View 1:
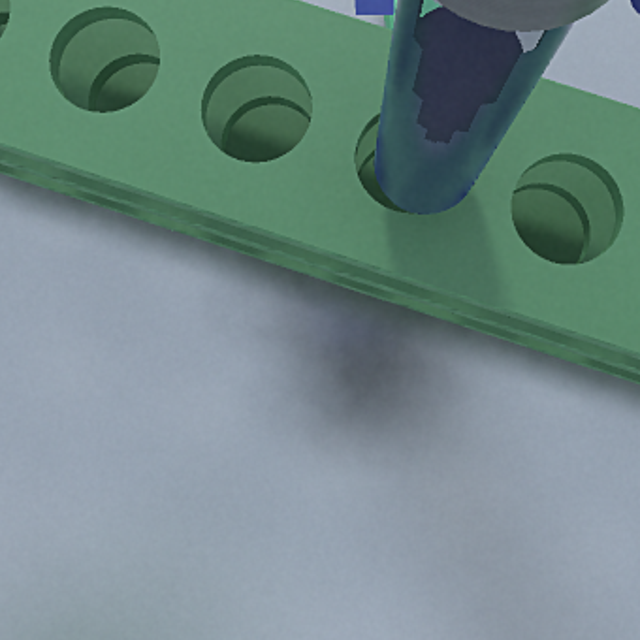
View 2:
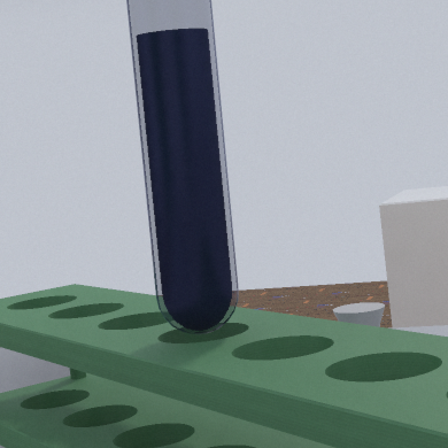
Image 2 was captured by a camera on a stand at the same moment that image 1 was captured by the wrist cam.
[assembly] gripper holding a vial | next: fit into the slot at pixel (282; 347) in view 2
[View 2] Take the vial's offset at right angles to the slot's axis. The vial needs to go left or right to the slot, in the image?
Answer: Right
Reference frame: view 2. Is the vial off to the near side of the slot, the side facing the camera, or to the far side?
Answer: far
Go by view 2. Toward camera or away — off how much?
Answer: 21.4 mm away from the camera.
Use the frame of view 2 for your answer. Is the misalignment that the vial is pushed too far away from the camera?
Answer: Yes
